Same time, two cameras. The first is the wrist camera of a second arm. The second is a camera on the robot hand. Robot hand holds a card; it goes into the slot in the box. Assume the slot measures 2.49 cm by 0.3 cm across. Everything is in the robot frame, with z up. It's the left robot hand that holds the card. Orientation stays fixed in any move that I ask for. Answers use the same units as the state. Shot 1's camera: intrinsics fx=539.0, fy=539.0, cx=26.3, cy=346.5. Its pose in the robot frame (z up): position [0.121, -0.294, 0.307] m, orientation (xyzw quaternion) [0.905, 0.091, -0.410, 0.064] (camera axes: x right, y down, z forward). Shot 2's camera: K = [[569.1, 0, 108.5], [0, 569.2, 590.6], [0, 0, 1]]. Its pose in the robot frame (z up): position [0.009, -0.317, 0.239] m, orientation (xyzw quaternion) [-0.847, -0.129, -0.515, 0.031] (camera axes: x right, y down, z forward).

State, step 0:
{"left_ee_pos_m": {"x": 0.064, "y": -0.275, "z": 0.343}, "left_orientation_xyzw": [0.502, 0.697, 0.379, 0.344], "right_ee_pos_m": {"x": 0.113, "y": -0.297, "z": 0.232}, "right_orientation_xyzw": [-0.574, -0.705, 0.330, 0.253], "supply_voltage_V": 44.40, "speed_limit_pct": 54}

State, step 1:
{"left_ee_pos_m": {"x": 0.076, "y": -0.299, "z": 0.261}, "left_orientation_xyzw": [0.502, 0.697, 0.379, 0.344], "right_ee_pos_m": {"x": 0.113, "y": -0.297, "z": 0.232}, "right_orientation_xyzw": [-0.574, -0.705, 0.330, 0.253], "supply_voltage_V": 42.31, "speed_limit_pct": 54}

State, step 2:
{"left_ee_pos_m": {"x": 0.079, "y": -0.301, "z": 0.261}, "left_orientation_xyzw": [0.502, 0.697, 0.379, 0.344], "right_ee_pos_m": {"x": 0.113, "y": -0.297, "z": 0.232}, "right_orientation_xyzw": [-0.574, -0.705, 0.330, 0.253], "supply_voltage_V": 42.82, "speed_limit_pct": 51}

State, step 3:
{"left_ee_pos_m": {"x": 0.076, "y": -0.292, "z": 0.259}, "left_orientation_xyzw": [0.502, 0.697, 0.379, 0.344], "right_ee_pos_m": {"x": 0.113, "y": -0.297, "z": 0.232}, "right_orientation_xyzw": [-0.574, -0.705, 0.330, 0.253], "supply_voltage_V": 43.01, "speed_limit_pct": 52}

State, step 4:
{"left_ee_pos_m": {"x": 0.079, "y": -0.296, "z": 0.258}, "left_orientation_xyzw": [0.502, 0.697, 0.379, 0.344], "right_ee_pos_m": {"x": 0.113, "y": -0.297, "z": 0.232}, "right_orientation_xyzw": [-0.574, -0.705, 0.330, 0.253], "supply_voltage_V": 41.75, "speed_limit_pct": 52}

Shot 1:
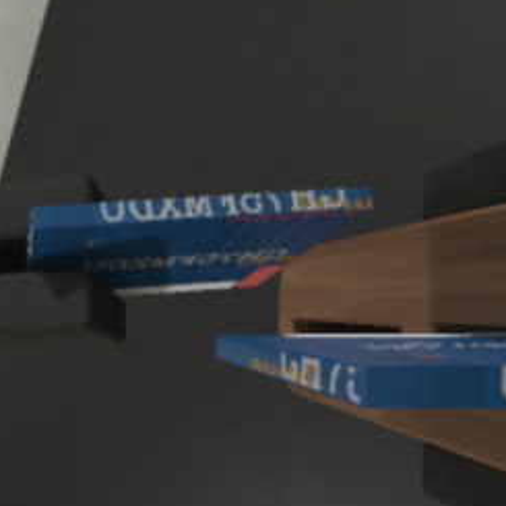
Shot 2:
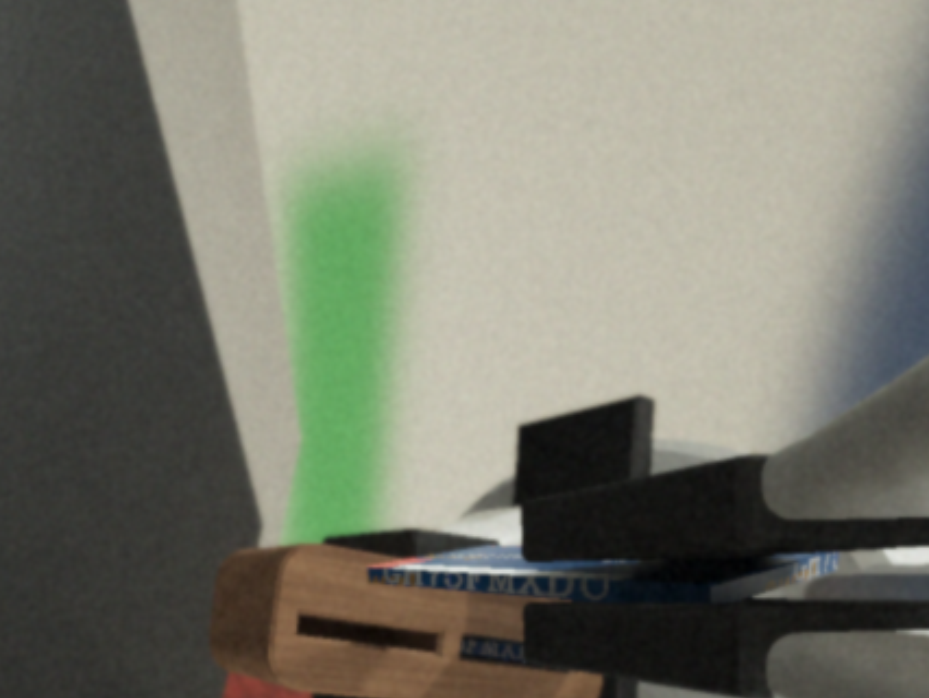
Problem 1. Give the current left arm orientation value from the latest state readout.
[0.502, 0.697, 0.379, 0.344]
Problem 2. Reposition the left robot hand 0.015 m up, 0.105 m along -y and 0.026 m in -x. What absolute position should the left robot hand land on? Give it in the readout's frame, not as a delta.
{"x": 0.053, "y": -0.401, "z": 0.273}
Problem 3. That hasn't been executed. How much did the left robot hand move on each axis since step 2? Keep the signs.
{"x": 0.000, "y": 0.005, "z": -0.003}
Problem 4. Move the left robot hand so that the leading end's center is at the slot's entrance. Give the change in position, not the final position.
{"x": 0.003, "y": -0.010, "z": -0.006}
